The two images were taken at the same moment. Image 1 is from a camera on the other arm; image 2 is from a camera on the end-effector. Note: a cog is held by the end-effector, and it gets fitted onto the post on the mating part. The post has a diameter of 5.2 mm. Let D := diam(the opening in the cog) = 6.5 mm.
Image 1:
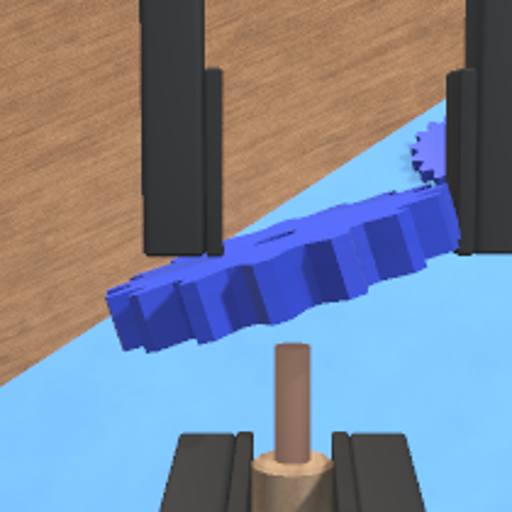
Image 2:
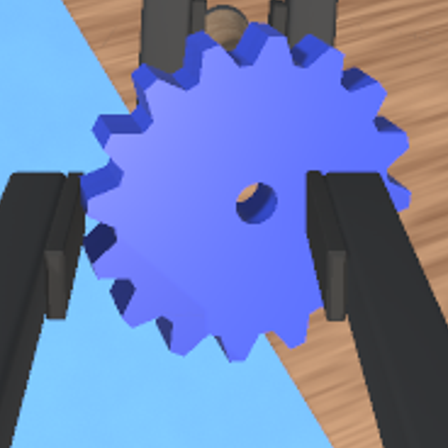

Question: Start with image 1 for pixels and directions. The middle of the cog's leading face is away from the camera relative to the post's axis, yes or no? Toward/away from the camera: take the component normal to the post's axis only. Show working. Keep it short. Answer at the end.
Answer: Image 1: leading end at (291, 289), post at (292, 346)
Image 2: leading end at (238, 182), post at (236, 149)
Let g be the gap along the axis, d the offset away from image 1's camera, and s the offset to the right in image 1
s ≈ -0.1 mm
In image 1 it looks 8.1 mm out along the axis: 0.98 g + 0.19 d = 8.1
In image 2 it looks 4.9 mm out along the axis: 0.37 g + 0.92 d - 0.16 s = 4.9
Solving: g = 7.8 mm, d = 2.2 mm
=> Yes
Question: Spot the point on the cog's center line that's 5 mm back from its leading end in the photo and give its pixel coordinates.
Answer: (280, 255)
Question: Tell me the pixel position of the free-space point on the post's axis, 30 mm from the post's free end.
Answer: (292, 132)
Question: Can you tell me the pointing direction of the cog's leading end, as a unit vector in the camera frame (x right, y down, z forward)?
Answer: [0.30, 0.95, 0.10]
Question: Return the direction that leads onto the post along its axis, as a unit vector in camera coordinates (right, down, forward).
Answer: [0.00, 1.00, 0.10]
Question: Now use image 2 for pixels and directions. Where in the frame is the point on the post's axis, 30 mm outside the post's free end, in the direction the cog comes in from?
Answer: (245, 234)
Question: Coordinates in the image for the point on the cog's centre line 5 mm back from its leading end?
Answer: (250, 196)
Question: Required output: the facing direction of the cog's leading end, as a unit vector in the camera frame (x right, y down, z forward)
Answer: [-0.28, -0.20, 0.94]
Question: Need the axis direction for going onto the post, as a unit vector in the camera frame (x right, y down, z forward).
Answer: [0.02, -0.19, 0.98]
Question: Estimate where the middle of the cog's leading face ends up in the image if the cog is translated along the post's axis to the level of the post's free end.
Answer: (236, 163)
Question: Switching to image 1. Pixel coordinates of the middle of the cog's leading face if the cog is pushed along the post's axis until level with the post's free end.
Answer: (291, 343)
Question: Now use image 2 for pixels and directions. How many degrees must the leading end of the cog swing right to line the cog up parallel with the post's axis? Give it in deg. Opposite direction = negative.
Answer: 17
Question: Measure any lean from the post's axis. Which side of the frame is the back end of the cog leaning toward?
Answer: Right
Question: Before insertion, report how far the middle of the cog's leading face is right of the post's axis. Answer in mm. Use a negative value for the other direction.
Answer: -0.2
